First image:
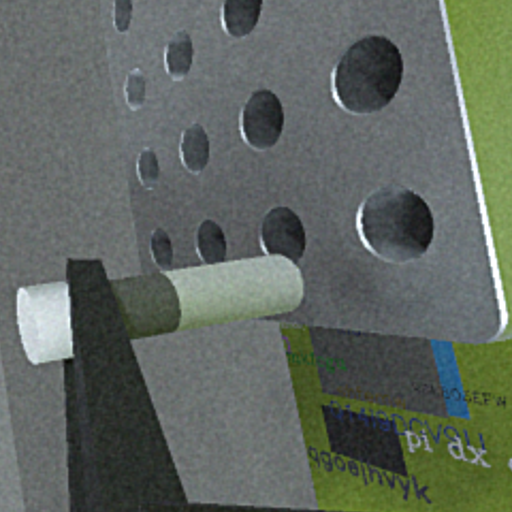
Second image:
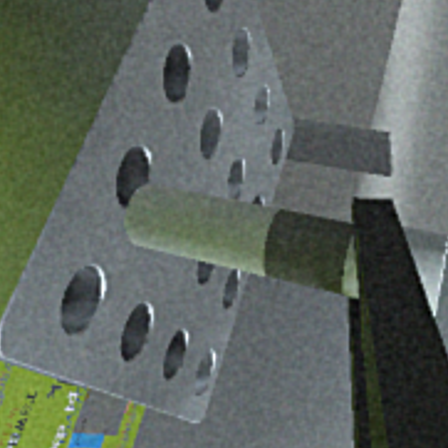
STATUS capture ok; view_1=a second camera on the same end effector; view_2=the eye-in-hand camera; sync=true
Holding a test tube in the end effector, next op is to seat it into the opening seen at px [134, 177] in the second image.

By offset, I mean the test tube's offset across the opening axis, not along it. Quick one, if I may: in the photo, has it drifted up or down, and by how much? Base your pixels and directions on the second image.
Down, 7.7 mm
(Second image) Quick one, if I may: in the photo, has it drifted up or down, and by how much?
Down, 7.7 mm
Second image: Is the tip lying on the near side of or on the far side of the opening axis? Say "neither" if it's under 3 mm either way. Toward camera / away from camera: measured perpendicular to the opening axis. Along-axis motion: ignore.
Near side
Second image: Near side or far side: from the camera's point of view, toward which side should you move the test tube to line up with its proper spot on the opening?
Far side
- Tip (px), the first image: (283, 282)
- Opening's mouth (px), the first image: (280, 236)
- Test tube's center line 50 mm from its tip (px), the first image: (81, 316)
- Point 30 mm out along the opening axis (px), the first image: (175, 251)
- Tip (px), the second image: (140, 213)
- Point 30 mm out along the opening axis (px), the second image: (249, 200)
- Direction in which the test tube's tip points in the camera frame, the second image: [-0.93, -0.17, 0.34]
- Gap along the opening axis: 11.2 mm
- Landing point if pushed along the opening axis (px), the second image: (96, 203)
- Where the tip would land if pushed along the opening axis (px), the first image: (325, 275)
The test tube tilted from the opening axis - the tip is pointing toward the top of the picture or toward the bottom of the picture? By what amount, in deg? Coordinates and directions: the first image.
0.0°
